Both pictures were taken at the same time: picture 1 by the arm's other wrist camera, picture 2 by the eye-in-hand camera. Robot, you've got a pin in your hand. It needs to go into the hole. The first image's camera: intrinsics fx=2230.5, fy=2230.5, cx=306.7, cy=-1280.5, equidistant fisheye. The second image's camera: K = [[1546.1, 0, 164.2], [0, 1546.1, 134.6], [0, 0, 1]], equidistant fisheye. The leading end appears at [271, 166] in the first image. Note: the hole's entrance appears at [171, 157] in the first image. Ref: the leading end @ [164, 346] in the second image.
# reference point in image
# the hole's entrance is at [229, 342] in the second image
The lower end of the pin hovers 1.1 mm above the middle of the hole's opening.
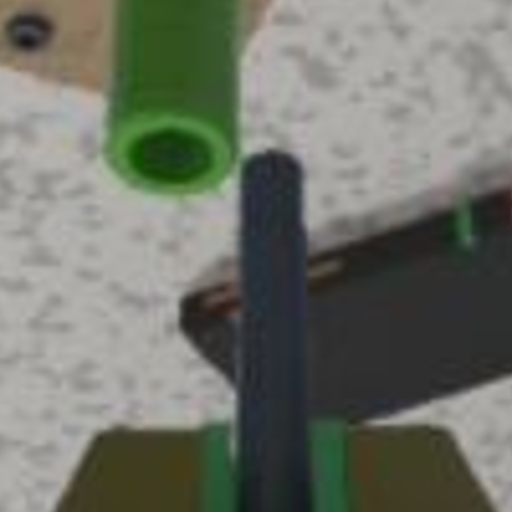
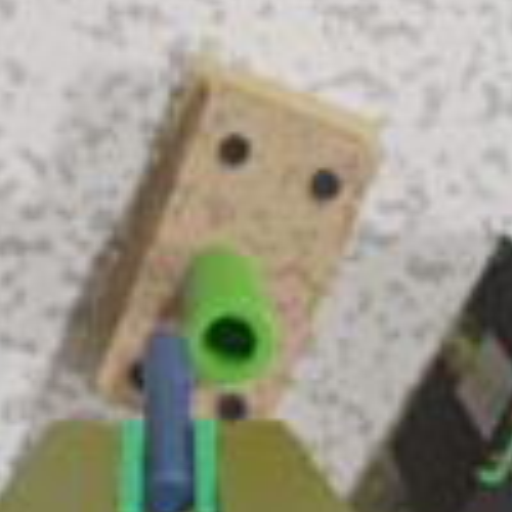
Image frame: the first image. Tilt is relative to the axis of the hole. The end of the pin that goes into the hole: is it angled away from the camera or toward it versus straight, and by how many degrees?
Away from the camera, 2°

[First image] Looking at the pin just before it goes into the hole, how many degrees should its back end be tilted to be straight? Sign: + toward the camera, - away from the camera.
-2°
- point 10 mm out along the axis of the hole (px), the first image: [167, 255]
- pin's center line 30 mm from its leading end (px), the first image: [273, 481]
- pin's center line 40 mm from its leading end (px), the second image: [168, 489]
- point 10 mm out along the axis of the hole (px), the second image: [233, 369]
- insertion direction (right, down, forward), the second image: [0.00, -0.15, 0.99]
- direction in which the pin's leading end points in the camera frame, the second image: [-0.01, -0.18, 0.98]
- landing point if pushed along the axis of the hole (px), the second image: [164, 343]
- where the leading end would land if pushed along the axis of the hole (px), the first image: [271, 156]

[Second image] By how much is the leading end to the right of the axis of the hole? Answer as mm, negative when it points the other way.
-7.2

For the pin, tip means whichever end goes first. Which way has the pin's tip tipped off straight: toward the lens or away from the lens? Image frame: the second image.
Toward the lens, by 2°.

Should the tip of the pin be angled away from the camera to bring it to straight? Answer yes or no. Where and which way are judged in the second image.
yes
